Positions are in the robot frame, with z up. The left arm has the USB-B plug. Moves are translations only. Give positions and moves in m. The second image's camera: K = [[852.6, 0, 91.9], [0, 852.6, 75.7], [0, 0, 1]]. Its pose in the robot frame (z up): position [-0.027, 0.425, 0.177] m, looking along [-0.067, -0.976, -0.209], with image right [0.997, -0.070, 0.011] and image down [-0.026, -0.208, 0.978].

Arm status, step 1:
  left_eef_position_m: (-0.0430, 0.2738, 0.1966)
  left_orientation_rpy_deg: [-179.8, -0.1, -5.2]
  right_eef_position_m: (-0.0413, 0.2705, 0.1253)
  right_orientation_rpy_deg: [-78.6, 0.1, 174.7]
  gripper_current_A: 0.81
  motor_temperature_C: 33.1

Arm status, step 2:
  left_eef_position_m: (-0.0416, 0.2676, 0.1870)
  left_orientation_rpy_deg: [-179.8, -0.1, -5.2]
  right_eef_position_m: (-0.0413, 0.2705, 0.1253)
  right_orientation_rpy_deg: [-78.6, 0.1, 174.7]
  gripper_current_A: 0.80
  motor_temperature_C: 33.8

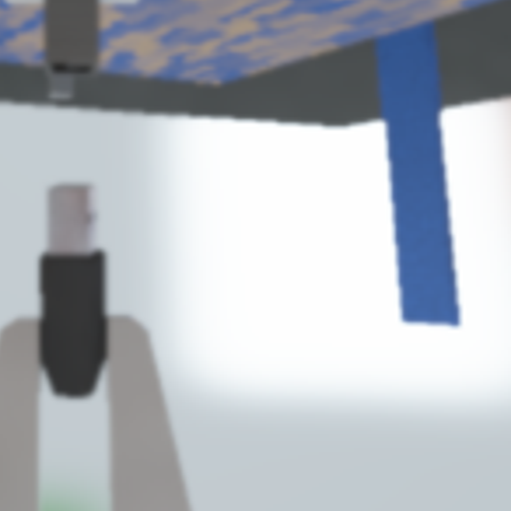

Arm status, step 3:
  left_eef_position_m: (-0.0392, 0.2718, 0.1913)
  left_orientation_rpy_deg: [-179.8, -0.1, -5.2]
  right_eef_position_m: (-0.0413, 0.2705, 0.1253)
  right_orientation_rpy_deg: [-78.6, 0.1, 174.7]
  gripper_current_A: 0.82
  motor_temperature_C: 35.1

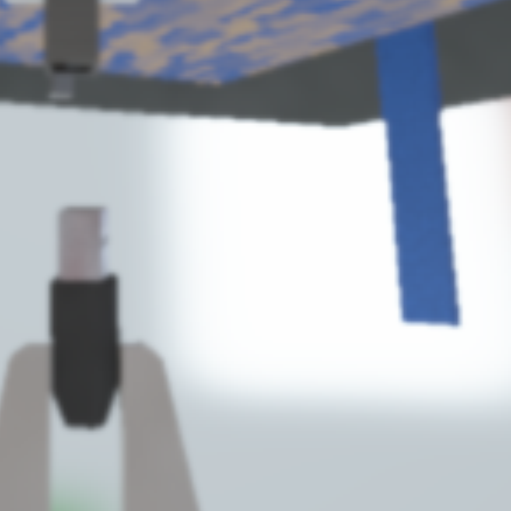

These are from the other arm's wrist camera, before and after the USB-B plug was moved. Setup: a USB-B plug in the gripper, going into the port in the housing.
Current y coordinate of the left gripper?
0.2718
